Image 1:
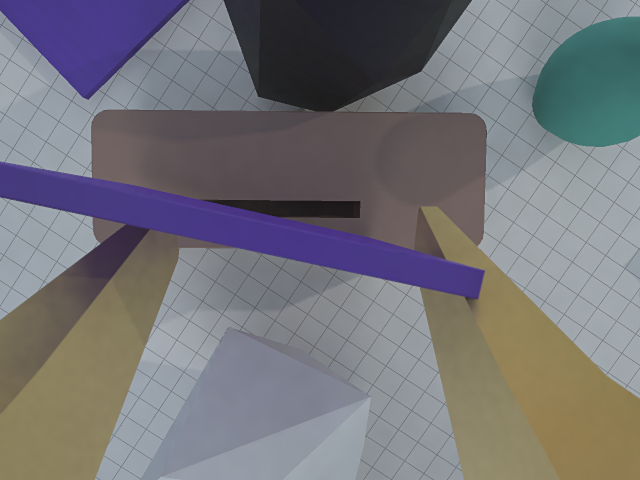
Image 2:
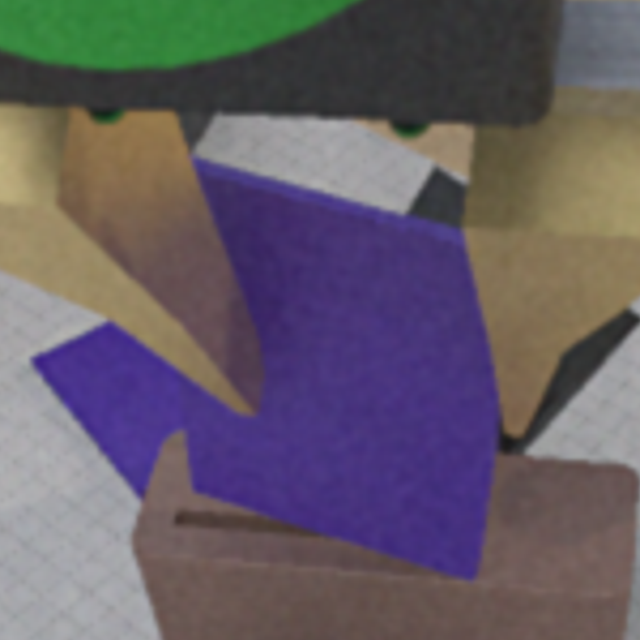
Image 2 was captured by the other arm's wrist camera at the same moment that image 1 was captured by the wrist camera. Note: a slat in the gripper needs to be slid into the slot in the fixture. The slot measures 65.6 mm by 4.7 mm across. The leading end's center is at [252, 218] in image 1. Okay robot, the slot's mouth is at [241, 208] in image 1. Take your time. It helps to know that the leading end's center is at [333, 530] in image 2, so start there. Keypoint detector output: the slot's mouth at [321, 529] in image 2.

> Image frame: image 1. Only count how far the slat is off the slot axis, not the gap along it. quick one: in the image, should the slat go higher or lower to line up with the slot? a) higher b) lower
a
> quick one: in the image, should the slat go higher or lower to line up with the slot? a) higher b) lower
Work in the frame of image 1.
a
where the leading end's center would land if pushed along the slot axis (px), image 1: [254, 218]
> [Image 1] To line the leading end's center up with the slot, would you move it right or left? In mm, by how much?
3.5 mm left
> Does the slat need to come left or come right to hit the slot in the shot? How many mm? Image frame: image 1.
Left, 3.5 mm
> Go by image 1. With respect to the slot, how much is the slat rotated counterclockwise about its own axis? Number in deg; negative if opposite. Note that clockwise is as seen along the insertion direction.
-12
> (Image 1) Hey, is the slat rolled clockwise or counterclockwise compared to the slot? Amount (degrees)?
12° clockwise
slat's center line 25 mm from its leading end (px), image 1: [248, 220]
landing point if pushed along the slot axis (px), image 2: [334, 540]
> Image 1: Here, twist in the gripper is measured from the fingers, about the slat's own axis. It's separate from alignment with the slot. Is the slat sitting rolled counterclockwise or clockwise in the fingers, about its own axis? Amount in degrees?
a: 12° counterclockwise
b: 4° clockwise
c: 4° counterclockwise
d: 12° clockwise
d
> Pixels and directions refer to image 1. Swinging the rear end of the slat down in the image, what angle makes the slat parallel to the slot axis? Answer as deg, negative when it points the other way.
0
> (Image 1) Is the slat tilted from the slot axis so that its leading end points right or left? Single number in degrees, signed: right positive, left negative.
-5
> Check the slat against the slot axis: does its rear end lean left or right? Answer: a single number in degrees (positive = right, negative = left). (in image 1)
5
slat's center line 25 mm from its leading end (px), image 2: [333, 445]
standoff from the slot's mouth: 3.0 mm
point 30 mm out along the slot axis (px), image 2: [306, 426]
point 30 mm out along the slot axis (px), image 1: [220, 209]
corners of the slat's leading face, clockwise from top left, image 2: [199, 480], [479, 570], [473, 583], [192, 492]
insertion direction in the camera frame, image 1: [0.00, -0.06, 1.00]
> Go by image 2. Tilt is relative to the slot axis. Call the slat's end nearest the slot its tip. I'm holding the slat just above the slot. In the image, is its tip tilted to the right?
No
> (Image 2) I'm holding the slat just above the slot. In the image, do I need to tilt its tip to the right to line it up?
Yes
